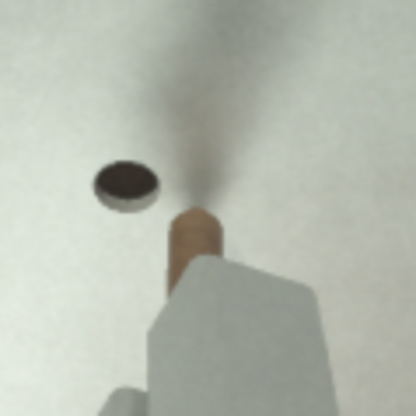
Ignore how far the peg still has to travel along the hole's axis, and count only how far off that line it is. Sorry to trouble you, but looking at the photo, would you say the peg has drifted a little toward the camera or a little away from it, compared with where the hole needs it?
away

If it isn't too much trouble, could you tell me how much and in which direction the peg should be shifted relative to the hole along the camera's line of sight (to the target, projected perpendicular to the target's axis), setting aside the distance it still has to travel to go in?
1.8 mm toward the camera

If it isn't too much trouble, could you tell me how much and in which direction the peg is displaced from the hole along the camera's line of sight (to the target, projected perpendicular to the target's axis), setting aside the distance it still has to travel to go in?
1.8 mm away from the camera

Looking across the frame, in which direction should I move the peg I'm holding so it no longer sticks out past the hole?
To the left.
